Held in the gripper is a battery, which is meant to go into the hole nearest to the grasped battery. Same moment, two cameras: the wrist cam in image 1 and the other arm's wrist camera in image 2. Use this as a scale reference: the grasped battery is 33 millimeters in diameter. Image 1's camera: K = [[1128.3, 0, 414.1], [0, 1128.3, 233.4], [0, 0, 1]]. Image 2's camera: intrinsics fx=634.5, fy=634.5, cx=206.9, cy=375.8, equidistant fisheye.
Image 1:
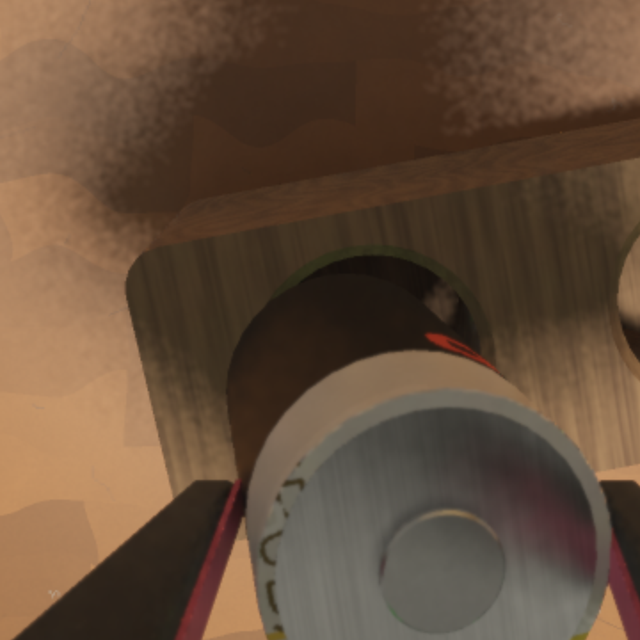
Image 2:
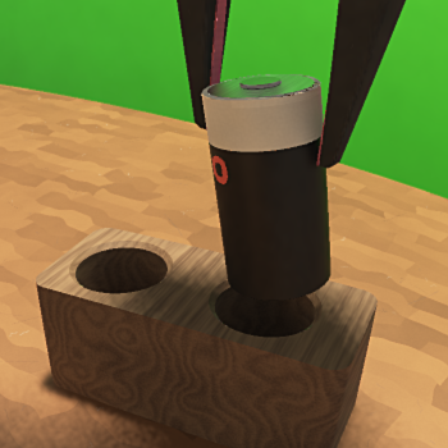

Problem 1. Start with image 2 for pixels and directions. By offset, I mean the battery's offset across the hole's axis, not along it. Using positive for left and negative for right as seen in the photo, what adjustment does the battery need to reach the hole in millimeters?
+3.6 mm
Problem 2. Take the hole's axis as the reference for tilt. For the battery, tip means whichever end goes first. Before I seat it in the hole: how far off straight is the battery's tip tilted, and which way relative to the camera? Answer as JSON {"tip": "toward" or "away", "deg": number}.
{"tip": "toward", "deg": 1.7}
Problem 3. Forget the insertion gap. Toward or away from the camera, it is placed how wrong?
Too much toward the camera
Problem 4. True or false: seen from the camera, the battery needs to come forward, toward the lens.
False
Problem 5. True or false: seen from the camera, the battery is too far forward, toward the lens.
True
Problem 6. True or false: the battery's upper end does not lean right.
true
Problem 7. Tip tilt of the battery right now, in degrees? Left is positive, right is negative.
-8.9°
